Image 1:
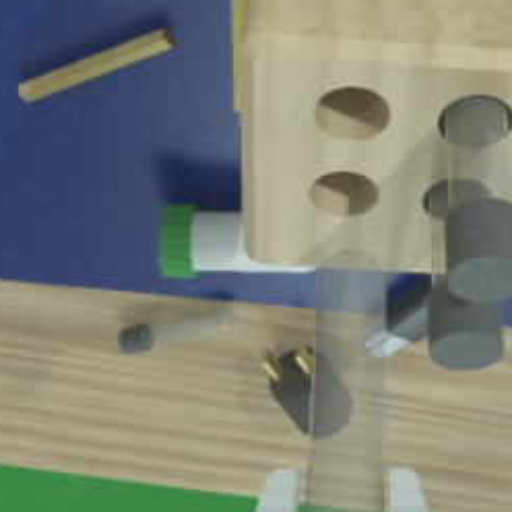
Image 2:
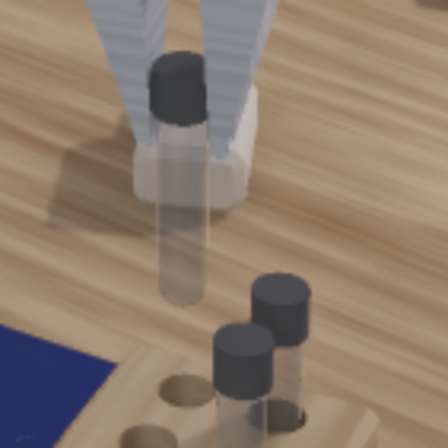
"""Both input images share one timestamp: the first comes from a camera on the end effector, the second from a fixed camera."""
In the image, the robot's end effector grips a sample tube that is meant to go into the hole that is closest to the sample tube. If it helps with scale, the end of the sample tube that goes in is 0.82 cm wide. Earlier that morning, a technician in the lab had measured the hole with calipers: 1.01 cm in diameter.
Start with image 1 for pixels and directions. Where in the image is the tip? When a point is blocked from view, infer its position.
(351, 256)

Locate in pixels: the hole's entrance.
(352, 114)

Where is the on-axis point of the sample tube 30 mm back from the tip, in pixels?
(345, 486)

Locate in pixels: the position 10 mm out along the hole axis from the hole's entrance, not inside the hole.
(351, 172)

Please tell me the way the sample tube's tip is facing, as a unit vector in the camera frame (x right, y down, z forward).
[0.02, -0.81, 0.58]

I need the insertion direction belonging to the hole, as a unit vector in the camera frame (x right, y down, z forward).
[0.01, -0.80, 0.59]

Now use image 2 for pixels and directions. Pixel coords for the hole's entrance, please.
(186, 391)

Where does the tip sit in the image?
(182, 302)

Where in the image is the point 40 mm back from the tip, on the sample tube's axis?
(182, 94)

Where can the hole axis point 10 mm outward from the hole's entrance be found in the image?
(187, 341)

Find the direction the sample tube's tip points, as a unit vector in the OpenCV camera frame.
[0.05, 0.92, 0.40]

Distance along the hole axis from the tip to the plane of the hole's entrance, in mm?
20.3 mm

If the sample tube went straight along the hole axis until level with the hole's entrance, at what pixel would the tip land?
(180, 403)

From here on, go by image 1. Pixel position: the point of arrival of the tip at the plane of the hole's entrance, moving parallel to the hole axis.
(353, 134)

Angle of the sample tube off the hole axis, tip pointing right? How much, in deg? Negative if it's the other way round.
+1

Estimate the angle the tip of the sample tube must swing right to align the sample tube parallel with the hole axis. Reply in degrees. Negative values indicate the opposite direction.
-1

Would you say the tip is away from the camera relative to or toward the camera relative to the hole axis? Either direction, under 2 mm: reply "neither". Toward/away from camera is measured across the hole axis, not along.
away

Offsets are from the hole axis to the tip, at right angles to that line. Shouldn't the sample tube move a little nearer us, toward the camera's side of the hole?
Yes

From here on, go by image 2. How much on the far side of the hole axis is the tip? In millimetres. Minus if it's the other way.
-3.7
